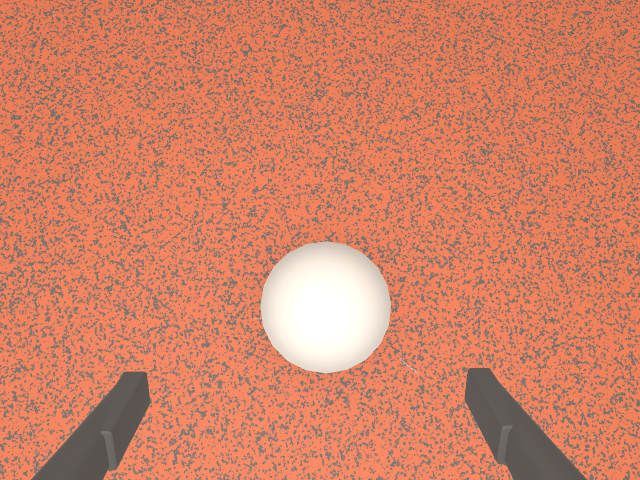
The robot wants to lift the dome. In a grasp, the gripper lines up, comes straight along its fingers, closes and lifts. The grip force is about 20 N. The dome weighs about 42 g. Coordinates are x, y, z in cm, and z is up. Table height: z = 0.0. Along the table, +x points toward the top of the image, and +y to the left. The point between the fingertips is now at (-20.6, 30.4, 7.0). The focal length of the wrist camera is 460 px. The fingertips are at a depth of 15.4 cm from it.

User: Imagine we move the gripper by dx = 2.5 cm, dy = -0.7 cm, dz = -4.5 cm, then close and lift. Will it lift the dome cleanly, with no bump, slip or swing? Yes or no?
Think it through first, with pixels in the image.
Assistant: Open fingertips: (203, 319) and (442, 317)
Their height above the table: 2.4 cm
Way in: clear.
The fingers overlap it by 0.8 cm from their tips.
They meet a corner or a slope.
That's too steep for friction to hold.
Answer: No

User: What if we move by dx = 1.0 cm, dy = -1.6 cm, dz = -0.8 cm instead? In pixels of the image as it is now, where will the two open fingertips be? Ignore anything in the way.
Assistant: (205, 357) and (501, 354)

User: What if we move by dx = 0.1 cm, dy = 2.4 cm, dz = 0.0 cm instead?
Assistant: (76, 385) and (395, 381)
